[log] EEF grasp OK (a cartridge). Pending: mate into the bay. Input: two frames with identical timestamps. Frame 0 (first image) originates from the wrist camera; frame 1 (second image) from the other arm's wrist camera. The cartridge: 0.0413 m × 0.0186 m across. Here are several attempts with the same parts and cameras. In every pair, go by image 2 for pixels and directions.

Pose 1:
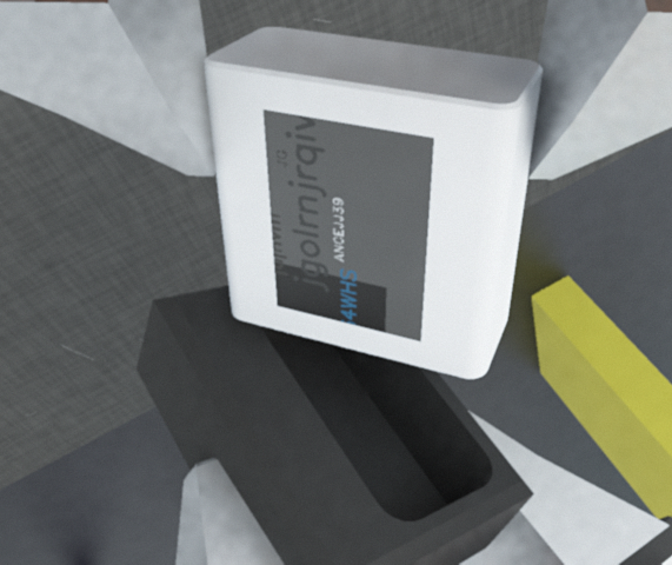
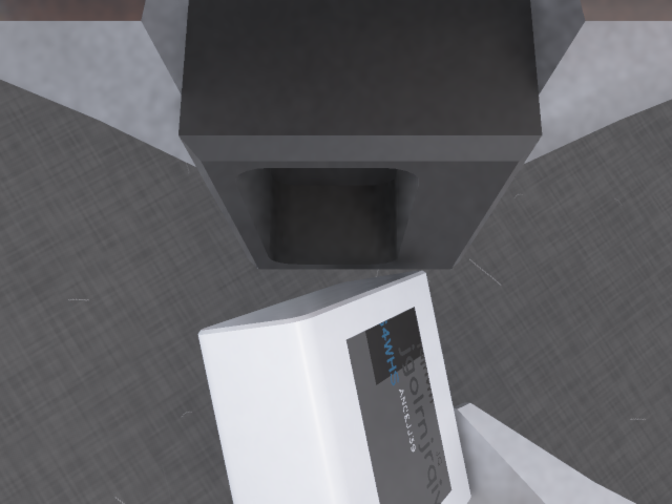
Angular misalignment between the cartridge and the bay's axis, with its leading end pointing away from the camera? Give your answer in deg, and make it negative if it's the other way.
-16.6

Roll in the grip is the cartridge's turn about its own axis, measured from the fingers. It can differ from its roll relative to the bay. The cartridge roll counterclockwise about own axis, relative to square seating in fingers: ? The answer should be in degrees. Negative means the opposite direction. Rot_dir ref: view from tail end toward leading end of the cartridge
-21.8

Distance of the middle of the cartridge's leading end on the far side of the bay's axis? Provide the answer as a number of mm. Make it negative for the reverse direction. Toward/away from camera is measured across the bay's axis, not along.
7.0

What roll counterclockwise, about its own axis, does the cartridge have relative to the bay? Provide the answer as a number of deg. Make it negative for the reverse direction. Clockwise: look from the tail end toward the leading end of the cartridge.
31.8

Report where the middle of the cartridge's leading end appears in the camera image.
(324, 296)

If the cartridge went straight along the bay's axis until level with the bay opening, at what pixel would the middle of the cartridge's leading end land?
(325, 240)

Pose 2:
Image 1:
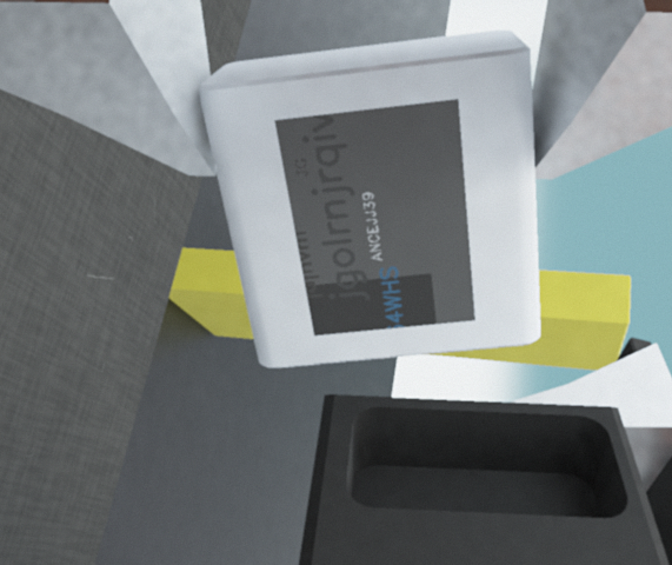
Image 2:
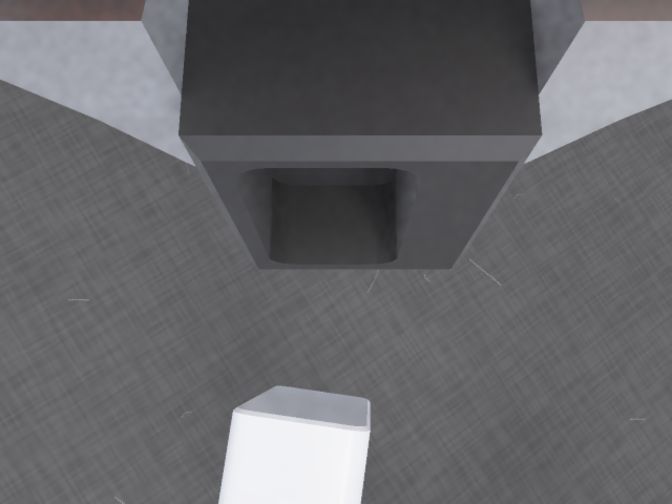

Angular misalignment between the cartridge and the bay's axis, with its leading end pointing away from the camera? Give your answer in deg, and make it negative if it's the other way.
-8.8

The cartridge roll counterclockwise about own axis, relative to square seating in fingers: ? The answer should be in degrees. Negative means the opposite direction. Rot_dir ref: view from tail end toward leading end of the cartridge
-2.6

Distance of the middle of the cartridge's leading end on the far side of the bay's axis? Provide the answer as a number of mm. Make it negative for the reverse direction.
15.4

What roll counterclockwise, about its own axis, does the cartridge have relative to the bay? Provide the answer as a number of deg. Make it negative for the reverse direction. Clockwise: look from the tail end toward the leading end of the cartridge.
1.5

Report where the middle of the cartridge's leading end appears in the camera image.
(313, 402)

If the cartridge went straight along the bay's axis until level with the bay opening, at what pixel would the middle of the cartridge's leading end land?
(315, 253)

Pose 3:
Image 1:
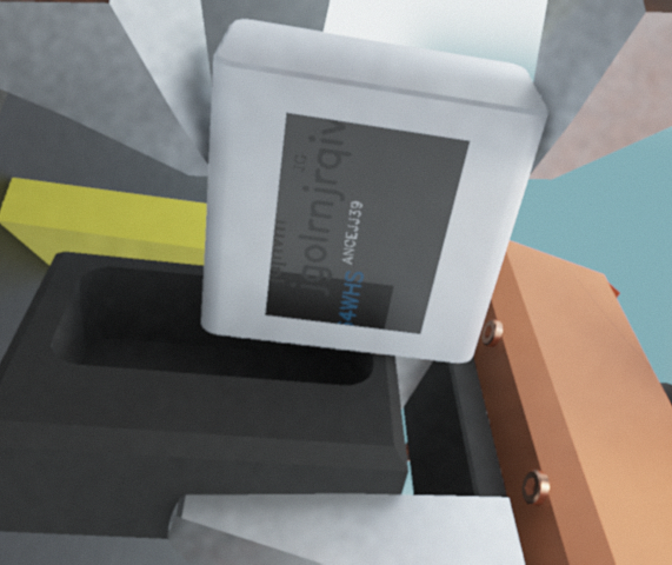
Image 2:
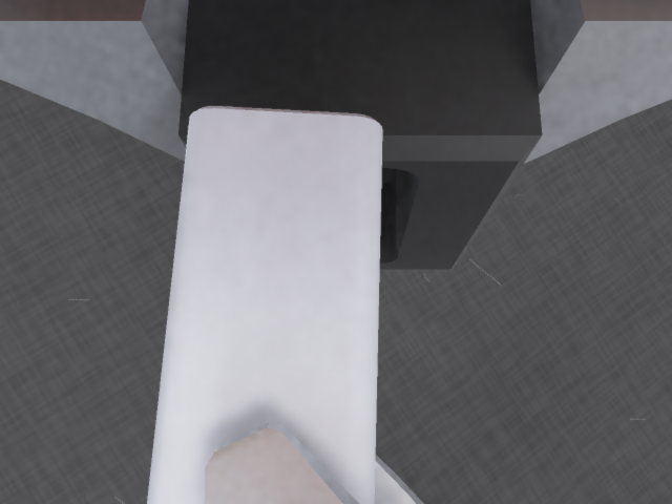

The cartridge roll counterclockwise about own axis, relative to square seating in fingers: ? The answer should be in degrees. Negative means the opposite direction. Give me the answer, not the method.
0.1

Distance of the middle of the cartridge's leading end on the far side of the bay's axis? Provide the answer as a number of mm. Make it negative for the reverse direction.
-17.6

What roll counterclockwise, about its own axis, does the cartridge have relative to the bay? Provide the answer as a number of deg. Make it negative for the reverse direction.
-2.8

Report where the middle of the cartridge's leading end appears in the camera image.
(292, 186)

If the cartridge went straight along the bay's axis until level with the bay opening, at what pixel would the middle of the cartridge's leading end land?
(292, 183)

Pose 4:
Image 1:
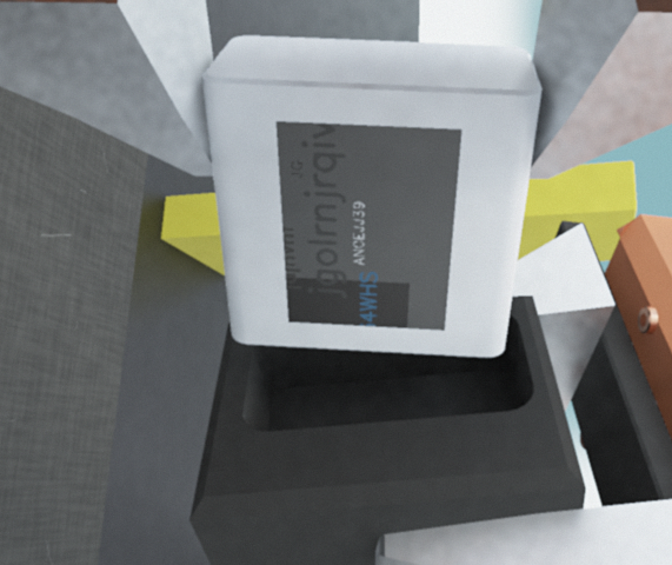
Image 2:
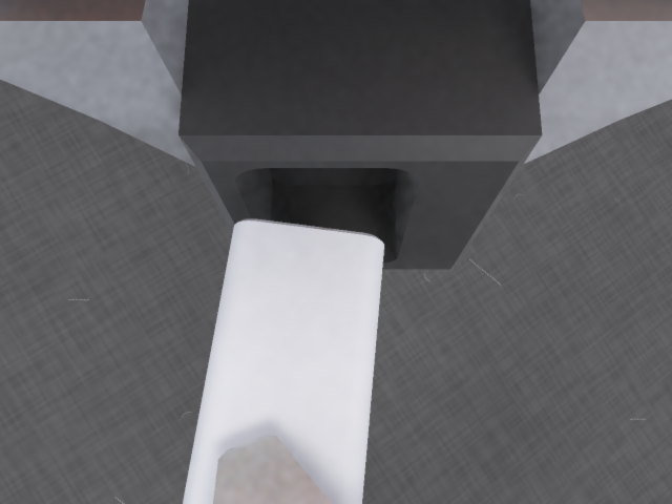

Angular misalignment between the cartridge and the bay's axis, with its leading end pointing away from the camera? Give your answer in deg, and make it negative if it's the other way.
6.9

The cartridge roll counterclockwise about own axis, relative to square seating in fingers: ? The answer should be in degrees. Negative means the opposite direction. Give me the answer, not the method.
-4.7

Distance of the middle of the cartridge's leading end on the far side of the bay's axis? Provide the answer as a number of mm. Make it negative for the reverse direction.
1.7

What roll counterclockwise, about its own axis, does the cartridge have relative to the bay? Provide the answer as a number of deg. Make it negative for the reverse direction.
-4.7

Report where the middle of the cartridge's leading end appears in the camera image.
(305, 281)

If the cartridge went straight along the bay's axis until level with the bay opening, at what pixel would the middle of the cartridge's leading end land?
(306, 229)

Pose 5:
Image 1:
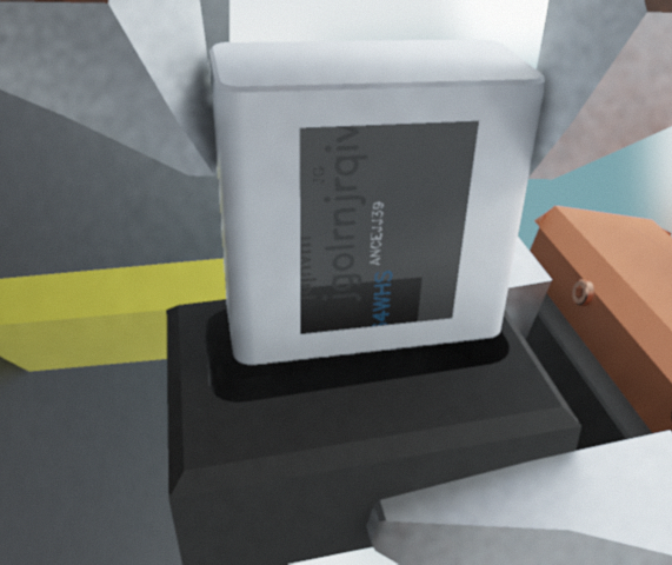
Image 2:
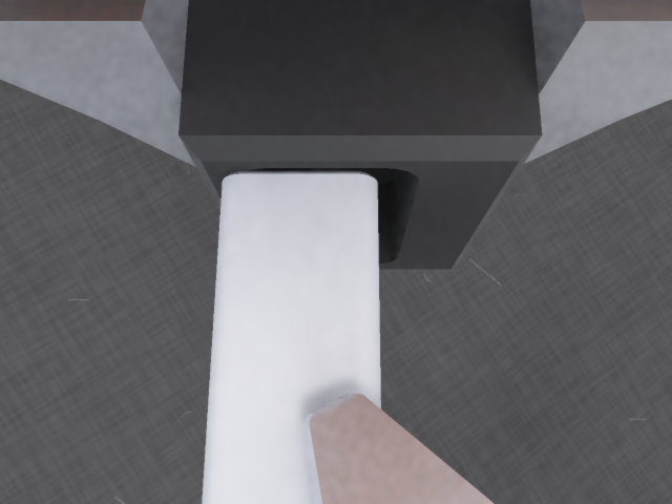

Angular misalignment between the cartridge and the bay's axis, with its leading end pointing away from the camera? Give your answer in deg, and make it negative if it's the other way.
2.2

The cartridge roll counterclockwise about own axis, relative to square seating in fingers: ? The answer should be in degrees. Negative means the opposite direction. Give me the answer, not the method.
13.0

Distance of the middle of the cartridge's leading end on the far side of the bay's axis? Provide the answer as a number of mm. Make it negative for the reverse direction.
-1.7

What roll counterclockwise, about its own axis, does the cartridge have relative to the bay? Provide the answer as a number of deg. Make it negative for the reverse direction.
0.1

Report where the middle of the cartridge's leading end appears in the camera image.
(308, 229)

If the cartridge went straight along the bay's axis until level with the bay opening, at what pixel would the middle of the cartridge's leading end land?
(308, 223)

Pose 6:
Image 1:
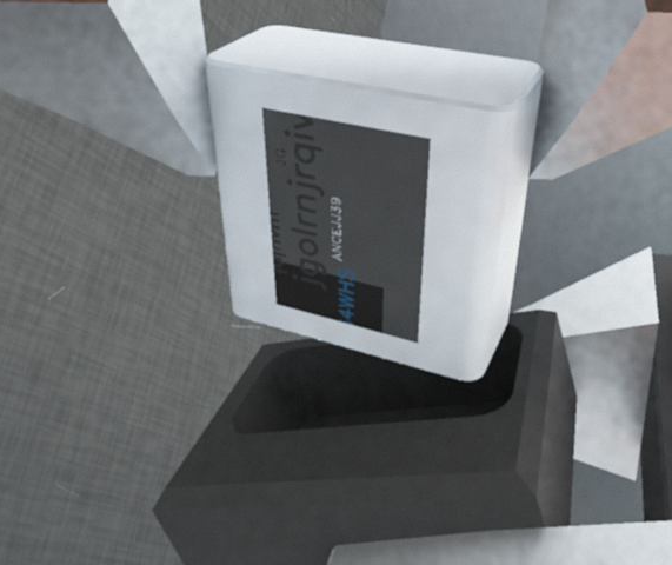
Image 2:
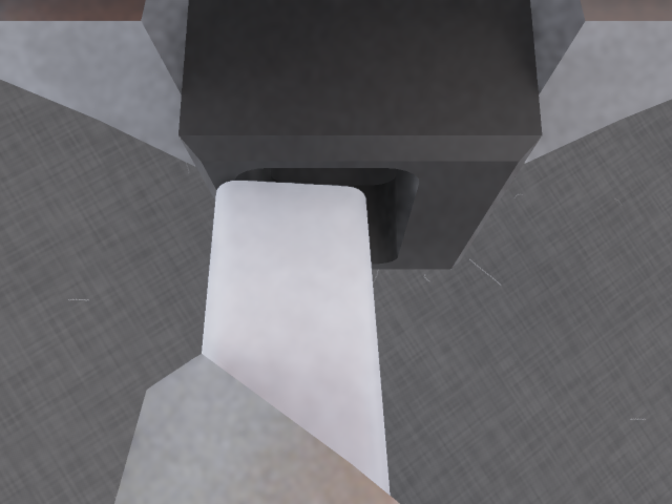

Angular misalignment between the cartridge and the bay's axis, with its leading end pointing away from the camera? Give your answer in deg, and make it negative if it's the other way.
20.1

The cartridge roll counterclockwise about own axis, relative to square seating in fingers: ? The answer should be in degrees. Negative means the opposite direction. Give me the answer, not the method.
-23.9

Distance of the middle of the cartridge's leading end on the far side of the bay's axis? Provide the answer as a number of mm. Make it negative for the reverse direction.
0.8

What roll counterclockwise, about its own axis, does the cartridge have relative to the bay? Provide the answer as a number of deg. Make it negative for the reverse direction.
-8.3

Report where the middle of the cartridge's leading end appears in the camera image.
(283, 273)

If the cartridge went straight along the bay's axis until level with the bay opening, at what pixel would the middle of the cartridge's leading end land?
(284, 227)
